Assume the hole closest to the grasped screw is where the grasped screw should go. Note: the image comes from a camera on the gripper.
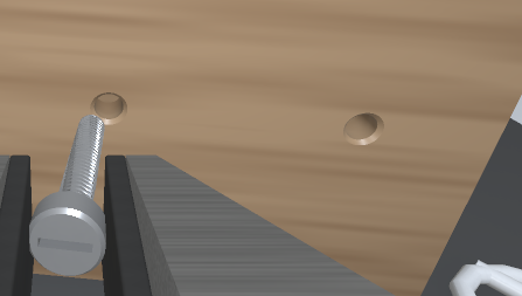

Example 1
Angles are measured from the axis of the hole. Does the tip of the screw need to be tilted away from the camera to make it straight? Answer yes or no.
no
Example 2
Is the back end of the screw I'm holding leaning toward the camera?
Yes.
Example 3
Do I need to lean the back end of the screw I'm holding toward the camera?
No.
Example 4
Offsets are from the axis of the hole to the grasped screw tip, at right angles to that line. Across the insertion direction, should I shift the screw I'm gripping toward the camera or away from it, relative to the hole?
I should shift it away from the camera.
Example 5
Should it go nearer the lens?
No
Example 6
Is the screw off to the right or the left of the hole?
It's off to the left.
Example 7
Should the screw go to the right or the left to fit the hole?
It should go to the right.
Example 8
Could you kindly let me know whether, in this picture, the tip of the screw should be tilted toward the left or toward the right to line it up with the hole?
The tip should be tilted toward the left.
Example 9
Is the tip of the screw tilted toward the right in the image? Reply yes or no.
yes
